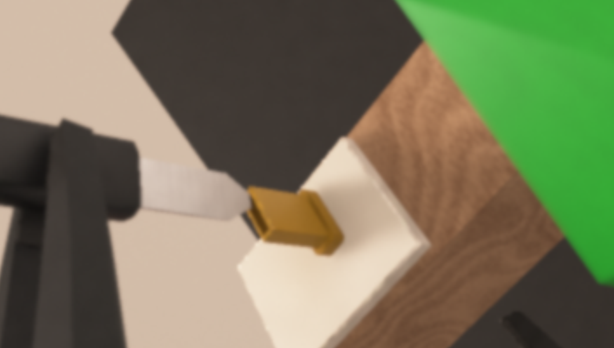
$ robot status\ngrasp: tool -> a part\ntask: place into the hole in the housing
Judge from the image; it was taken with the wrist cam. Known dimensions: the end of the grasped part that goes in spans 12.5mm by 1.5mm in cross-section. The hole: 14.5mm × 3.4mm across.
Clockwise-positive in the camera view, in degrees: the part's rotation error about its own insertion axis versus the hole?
26°

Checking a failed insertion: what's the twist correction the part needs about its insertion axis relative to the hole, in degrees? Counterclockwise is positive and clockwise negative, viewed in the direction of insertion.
26°

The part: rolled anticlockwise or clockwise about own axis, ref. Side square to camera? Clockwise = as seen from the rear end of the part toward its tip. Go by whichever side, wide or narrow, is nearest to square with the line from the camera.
anticlockwise

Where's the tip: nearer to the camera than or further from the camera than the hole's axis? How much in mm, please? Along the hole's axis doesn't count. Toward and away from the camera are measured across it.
nearer, 22.4 mm

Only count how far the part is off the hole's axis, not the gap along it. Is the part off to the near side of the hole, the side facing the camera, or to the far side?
near

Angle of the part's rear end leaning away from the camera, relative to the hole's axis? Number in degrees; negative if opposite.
0

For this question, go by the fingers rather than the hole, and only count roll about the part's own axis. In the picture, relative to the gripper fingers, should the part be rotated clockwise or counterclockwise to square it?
It should be rotated counterclockwise.
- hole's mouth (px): (256, 213)
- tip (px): (249, 200)
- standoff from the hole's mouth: 23.0 mm
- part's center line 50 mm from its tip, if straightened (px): (90, 177)
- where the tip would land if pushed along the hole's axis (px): (309, 209)
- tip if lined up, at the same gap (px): (198, 205)
